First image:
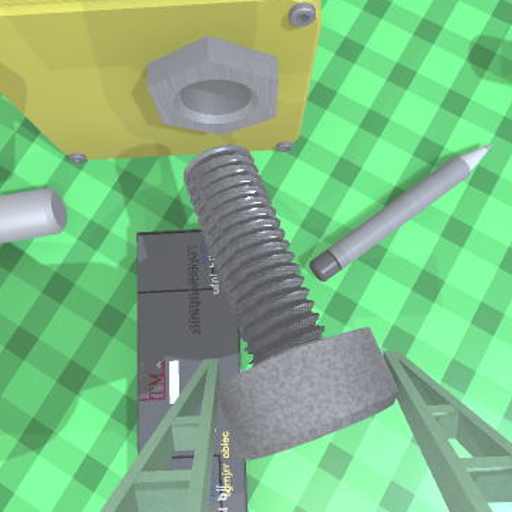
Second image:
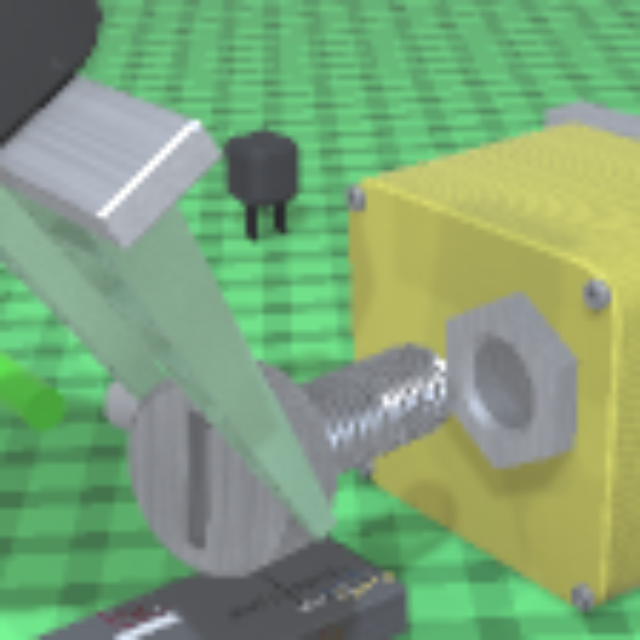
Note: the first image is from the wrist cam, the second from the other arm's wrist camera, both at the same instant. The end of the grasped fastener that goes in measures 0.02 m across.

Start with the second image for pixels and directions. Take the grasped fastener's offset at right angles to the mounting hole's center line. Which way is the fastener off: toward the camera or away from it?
Toward the camera, 4 mm.

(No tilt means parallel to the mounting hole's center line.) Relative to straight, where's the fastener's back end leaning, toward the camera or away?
It's leaning toward the camera.

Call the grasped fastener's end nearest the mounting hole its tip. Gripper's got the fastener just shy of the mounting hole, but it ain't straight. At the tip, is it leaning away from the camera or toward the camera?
Away

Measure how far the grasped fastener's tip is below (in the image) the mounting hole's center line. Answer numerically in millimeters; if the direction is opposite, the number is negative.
-6

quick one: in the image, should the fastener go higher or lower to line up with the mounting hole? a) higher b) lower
b
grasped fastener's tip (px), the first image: (216,166)
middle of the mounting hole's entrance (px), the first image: (216,103)
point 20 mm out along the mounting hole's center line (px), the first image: (218,168)
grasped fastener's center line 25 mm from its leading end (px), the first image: (248,247)
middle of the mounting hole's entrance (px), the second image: (496,387)
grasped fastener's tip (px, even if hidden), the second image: (417,388)
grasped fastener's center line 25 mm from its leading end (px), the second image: (347,417)
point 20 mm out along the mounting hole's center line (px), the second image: (425,413)
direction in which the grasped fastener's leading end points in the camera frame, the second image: [0.61, -0.30, 0.73]
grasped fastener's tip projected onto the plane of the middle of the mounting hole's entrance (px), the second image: (497,359)
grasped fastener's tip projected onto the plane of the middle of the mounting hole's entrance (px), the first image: (214,91)
